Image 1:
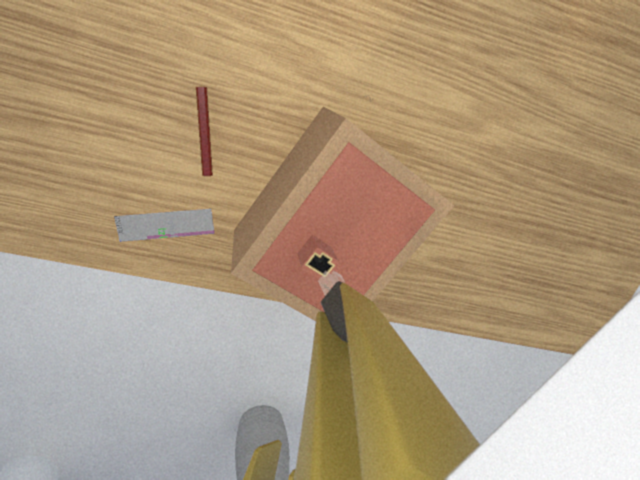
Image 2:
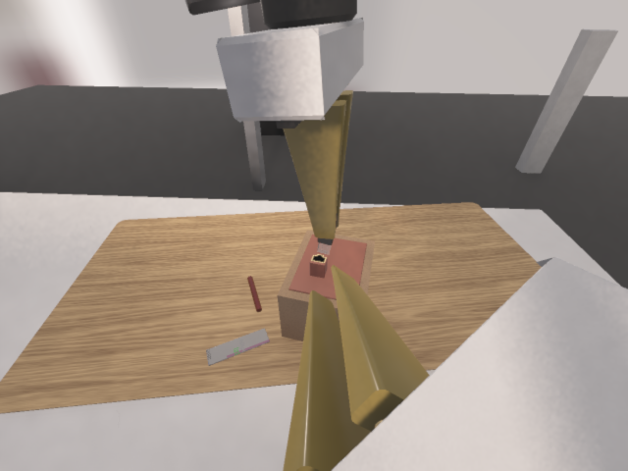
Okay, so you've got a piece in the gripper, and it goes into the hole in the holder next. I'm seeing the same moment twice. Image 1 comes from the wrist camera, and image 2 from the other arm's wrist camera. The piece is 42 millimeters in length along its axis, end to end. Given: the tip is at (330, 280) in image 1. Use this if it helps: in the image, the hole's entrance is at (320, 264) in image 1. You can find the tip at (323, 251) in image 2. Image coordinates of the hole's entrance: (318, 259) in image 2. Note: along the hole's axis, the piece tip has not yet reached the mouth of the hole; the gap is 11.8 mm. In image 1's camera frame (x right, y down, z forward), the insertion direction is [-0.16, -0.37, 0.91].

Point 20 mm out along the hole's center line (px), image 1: (326, 283)
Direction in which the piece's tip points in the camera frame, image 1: [-0.24, -0.42, 0.87]
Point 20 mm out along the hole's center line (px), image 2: (319, 243)
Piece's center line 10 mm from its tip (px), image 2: (325, 243)
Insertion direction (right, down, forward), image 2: [-0.01, 0.78, 0.62]
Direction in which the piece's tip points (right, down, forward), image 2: [-0.11, 0.76, 0.64]
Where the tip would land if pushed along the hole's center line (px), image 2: (323, 260)
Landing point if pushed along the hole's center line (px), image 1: (326, 270)
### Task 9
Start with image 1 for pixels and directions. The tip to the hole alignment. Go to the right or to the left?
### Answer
Left
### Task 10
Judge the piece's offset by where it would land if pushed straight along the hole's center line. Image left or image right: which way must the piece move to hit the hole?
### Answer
Image left
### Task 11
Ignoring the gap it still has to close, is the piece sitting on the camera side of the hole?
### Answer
No
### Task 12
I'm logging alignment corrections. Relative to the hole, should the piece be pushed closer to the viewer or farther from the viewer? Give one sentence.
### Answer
It should be pushed closer to the viewer.
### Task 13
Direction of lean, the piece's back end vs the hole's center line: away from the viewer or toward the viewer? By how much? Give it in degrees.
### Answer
Away, 5 degrees
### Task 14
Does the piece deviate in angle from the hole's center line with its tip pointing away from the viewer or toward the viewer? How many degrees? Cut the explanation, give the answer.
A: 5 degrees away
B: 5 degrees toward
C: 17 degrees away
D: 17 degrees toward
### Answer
B
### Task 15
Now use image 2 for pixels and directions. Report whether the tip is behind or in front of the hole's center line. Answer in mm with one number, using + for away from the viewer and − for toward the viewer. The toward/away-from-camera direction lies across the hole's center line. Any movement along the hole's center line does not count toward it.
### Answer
-1.6
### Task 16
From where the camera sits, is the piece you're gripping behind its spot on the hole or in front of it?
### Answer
In front
